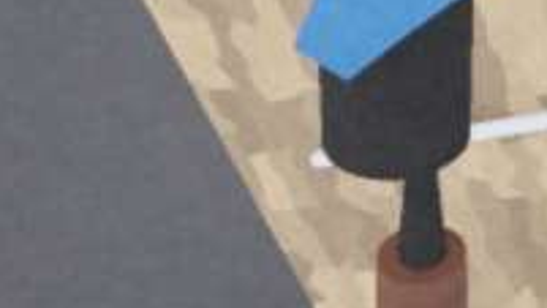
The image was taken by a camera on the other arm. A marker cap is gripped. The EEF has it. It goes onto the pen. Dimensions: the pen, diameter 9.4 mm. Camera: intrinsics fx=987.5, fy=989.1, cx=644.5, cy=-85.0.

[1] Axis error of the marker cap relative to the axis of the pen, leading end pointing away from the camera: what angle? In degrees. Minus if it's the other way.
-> 0
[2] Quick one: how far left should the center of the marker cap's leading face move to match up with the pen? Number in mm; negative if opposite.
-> -2.1
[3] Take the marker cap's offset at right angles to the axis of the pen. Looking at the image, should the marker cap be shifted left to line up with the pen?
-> No
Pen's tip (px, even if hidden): [421, 163]
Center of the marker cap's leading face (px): [397, 138]
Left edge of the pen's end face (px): [405, 164]
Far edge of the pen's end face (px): [420, 154]
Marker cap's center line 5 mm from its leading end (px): [397, 90]
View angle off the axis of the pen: 54°
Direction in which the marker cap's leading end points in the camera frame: [-0.09, 0.93, 0.37]
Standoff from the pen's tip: 2.6 mm
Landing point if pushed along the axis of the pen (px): [397, 162]
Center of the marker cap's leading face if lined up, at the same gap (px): [420, 139]
